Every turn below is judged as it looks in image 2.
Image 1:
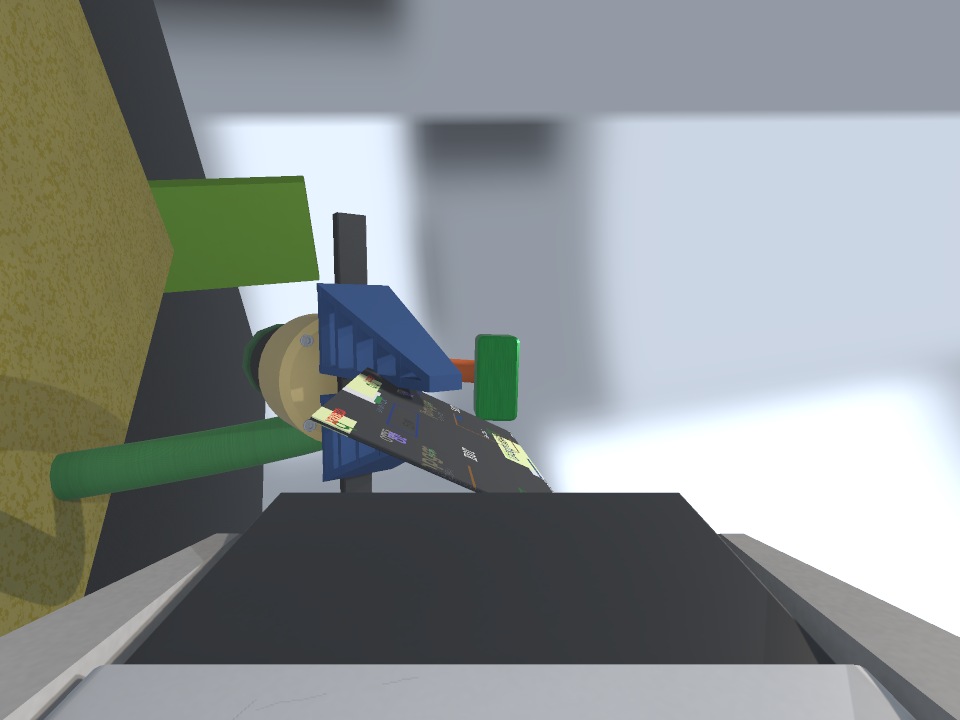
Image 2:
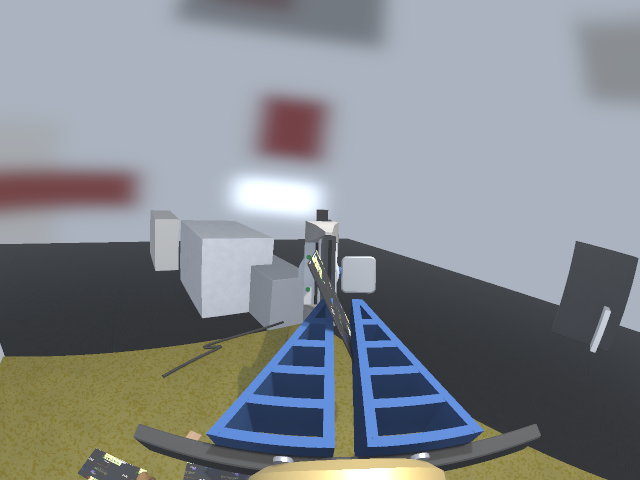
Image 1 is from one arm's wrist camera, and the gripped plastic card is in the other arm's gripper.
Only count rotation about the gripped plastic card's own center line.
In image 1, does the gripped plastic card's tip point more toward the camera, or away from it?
Toward
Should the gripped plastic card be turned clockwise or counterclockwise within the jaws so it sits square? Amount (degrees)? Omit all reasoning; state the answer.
Clockwise, 26 deg
